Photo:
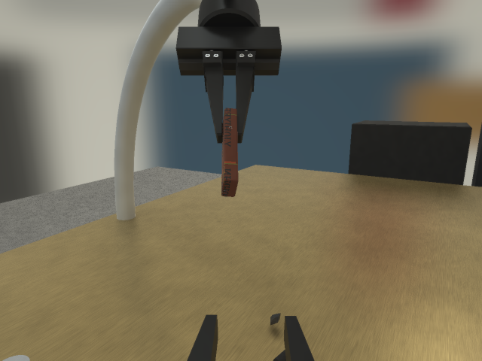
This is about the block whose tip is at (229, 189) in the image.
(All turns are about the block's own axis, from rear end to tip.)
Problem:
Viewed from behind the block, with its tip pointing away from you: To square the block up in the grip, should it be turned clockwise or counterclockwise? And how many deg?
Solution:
Clockwise, 7°

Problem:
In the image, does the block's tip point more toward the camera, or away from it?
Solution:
Toward
